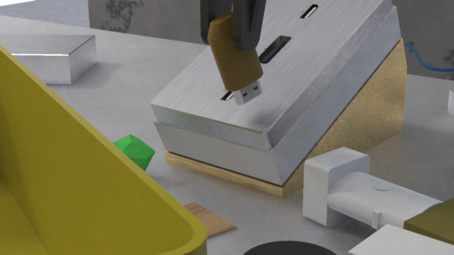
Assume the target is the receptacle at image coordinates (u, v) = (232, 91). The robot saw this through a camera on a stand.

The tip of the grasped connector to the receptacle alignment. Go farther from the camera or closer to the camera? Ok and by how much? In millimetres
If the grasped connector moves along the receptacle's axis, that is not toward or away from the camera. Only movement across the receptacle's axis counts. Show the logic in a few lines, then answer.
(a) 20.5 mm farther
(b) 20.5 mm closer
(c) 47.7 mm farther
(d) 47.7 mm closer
Tip at (250, 98), receptacle at (232, 91)
Gap along the axis ≈ 7.1 mm
Pushed straight in, it lands at (254, 109)
Its miss has a component of 24.0 px closer to the camera
Scale that way ≈ 1.17 px/mm
Offset = 24.0 / 1.17 = 20.5 mm
Answer: a
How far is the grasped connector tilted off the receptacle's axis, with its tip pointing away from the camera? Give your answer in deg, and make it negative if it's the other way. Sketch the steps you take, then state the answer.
If it were straight, the grasped connector would be seen about 55° from end-on
It's seen about 64° from end-on
Its tail end leans 64 - 55 = 9° farther from the camera, so its tip points closer to the camera
Answer: -9
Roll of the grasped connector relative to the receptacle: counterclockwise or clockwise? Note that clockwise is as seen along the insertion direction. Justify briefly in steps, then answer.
Across its tip, its midline runs from (238, 105) to (262, 91)
Matched to the receptacle, that would run from (241, 106) to (259, 90)
So it's rolled about 18° clockwise
Answer: Clockwise
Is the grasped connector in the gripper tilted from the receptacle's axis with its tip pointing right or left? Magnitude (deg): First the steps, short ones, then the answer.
Tip at (250, 98)
30 mm back along its center line: (231, 41)
If it were straight, that would be at (233, 45)
The difference has a component of 0.6 px left
At about 2.24 px/mm, that's 0.6 / 2.24 = 0.3 mm
Its tail end leans asin(0.3 / 30) = 1° that way, so its tip points right
Answer: Right, 1°
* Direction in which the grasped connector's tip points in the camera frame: [0.30, 0.83, 0.46]
